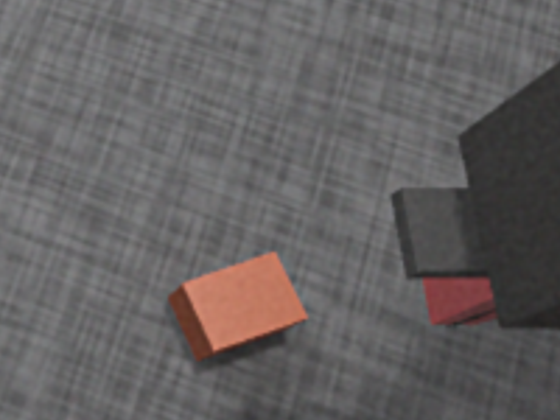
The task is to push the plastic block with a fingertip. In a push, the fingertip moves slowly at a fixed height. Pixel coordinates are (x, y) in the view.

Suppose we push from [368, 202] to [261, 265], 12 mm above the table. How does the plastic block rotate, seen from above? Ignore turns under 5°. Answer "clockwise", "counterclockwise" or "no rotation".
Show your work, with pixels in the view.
In the view, it goes mostly left.
The center of mass is at [235, 307].
The push's line passes above the center of mass.
Pushing left, above the center of mass, turns it counterclockwise.
Answer: counterclockwise
